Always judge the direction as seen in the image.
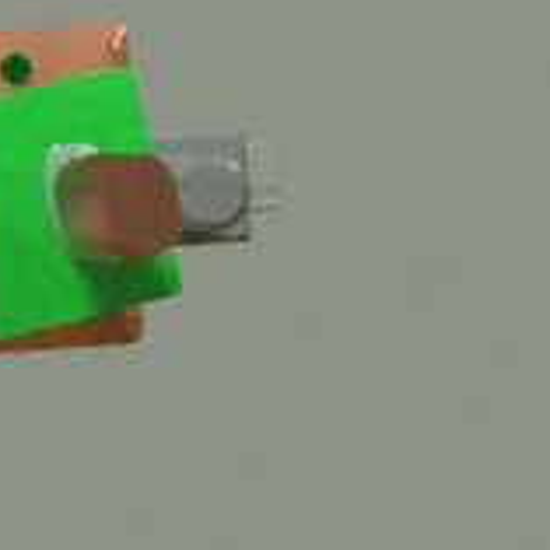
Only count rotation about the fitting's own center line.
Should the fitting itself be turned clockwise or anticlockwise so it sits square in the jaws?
Clockwise
